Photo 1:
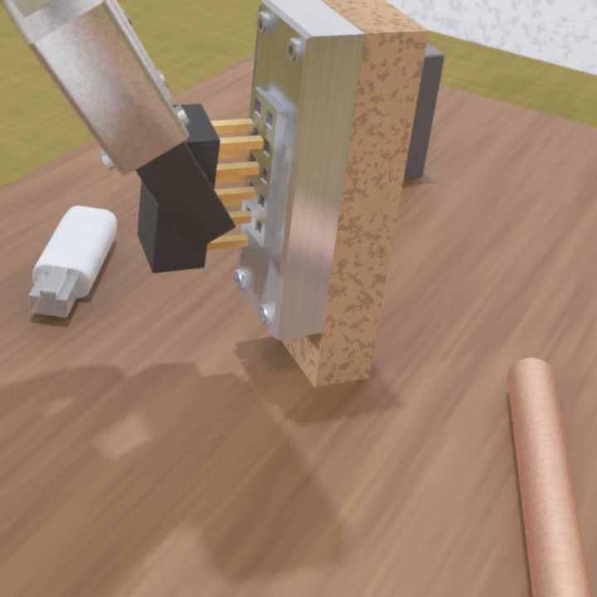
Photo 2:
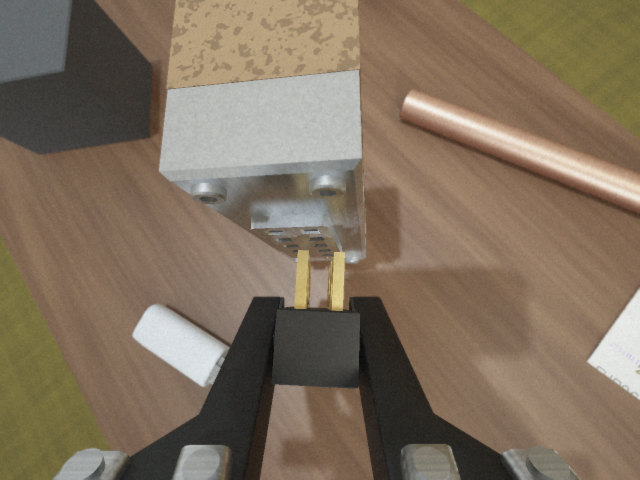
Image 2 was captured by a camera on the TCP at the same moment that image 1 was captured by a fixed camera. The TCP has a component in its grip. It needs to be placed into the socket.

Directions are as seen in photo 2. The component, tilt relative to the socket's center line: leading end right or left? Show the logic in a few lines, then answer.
Leading end at [320, 261]
20 mm back along its center line: [316, 337]
If it were straight, that would be at [320, 337]
The difference has a component of 3.9 px left
At about 3.84 px/mm, that's 3.9 / 3.84 = 1.0 mm
Its rear end leans asin(1.0 / 20) = 3° that way, so its leading end points right
=> Right
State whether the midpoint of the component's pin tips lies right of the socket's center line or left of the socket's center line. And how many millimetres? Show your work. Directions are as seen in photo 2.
Leading end at [320, 261], socket at [305, 245]
Gap along the axis ≈ 3.9 mm
Pushed straight in, it lands at [320, 247]
Its miss has a component of 14.9 px right
Scale that way ≈ 3.68 px/mm
Offset = 14.9 / 3.68 = 4.0 mm
=> Right, 4.0 mm
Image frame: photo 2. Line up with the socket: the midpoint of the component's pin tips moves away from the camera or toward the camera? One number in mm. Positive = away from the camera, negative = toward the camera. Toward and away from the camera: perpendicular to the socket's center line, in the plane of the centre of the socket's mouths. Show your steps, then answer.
Photo 2: leading end at [320, 261], socket at [305, 245]
Photo 1: leading end at [249, 183], socket at [257, 168]
Let g be the gap along the axis, d the offset away from photo 2's camera, and s the offset to the right in photo 2
s ≈ 4.1 mm
In photo 2 it looks 4.1 mm out along the axis: 0.98 g + 0.19 d = 4.1
In photo 1 it looks 3.9 mm across the axis (down is positive): 0.8 d + 0.6 s = 3.9
Solving: g = 3.8 mm, d = 1.8 mm
=> -1.8
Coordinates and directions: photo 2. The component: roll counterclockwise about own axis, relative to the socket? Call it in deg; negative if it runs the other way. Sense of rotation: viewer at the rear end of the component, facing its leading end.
-9
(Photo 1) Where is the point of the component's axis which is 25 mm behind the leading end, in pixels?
[158, 191]
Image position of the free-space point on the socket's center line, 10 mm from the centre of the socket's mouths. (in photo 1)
[223, 171]
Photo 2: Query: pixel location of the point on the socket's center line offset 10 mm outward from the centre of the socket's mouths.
[305, 283]
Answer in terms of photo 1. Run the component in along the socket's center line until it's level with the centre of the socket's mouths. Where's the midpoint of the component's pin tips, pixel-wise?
[262, 182]
